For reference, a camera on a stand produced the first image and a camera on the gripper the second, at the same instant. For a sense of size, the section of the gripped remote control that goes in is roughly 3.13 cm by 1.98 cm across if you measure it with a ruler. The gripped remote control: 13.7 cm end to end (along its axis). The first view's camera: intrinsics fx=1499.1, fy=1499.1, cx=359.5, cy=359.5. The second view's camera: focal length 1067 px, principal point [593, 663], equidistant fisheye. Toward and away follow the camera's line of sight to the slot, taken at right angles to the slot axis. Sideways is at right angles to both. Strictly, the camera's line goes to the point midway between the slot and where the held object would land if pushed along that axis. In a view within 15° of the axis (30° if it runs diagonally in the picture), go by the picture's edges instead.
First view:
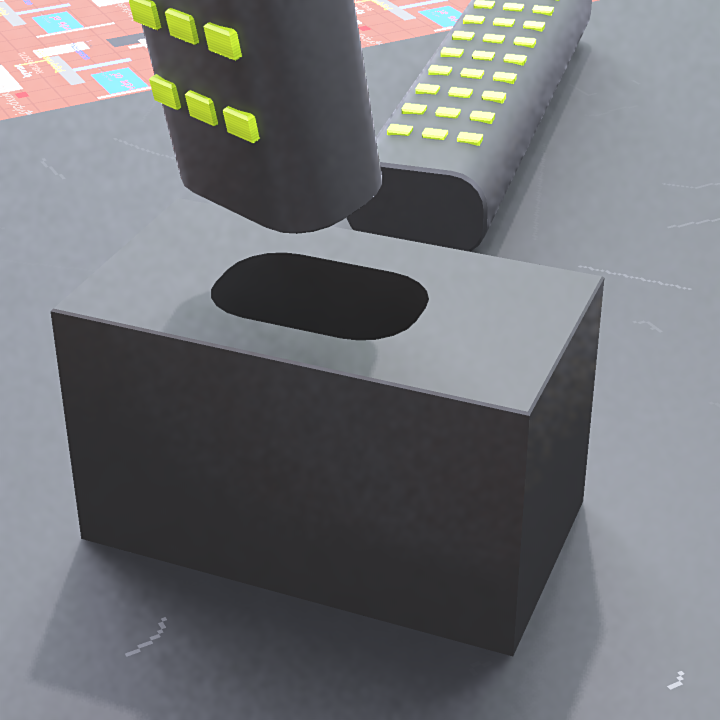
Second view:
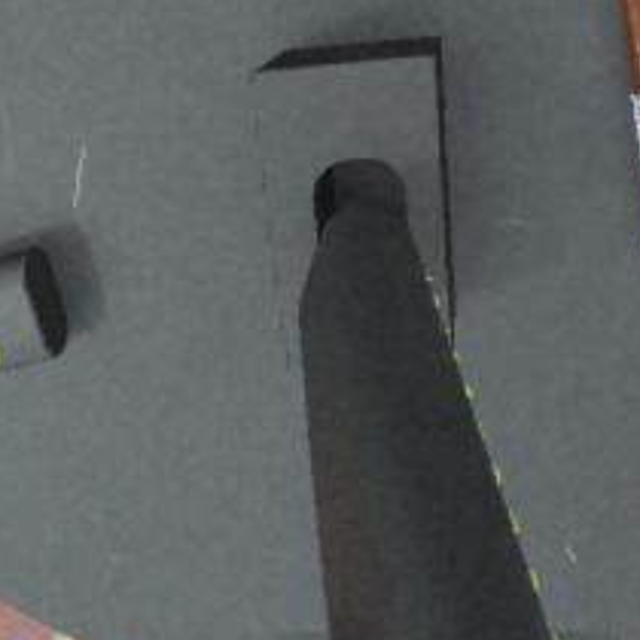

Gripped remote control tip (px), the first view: [280, 180]
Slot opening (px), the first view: [319, 294]
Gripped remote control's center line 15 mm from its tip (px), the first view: [261, 88]
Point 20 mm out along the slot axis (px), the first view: [316, 171]
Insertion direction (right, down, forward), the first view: [0.01, 0.84, 0.54]
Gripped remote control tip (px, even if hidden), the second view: [355, 276]
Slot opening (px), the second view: [361, 227]
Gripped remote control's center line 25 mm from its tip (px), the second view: [364, 325]
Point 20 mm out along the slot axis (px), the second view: [352, 253]
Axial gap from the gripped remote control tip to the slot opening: 17.4 mm
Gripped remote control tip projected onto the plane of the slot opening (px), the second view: [362, 251]
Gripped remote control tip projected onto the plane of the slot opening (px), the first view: [284, 286]
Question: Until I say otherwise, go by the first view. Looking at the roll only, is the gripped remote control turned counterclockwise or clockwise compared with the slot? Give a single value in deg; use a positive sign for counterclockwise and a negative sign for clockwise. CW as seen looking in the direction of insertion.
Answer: -23.6
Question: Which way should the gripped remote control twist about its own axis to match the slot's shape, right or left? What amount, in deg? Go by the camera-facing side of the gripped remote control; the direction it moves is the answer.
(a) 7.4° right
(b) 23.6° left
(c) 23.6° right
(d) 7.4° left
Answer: c
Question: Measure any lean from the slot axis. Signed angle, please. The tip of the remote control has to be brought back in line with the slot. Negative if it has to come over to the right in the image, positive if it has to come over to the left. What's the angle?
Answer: 8.2°
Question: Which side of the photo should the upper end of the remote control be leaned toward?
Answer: The right.
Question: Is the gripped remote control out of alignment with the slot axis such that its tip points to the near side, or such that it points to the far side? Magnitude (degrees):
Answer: 6.4° to the far side
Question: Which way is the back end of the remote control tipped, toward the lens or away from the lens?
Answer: Toward the lens
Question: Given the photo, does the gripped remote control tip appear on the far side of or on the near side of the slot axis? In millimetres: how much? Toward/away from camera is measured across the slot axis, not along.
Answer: 2.7 mm to the far side
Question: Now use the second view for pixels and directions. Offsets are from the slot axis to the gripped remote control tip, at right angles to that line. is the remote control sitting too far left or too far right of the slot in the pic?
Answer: too far right
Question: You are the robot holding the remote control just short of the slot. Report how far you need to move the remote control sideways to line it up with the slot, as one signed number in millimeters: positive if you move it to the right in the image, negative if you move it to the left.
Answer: -1.9 mm
